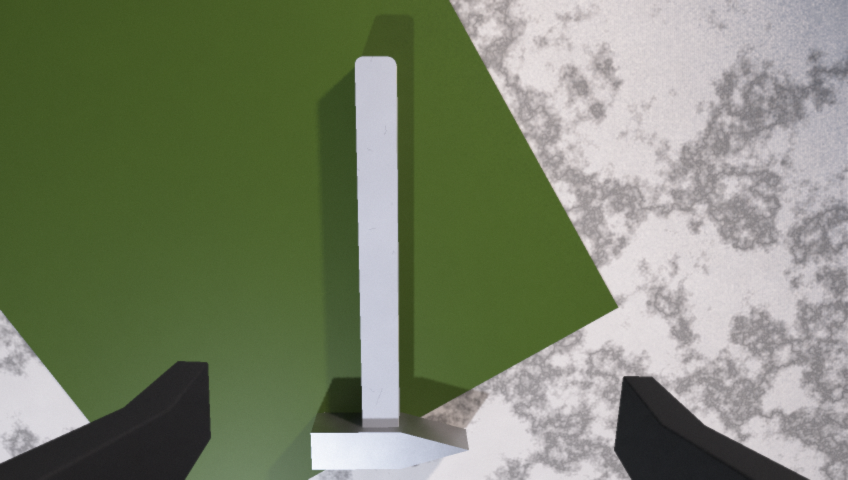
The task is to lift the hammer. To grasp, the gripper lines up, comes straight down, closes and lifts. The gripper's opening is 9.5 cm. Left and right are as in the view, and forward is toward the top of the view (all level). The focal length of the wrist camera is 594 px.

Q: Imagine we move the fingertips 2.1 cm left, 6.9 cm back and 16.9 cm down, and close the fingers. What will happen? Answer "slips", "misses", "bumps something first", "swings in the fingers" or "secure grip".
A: secure grip

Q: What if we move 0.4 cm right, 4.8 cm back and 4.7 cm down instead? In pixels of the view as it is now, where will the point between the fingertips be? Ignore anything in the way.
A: (428, 473)

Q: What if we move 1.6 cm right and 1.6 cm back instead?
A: (484, 468)

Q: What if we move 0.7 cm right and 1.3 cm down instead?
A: (443, 383)

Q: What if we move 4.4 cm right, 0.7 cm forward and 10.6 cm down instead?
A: (523, 263)

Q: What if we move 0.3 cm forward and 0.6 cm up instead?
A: (415, 410)

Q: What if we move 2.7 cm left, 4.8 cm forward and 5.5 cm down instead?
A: (327, 177)
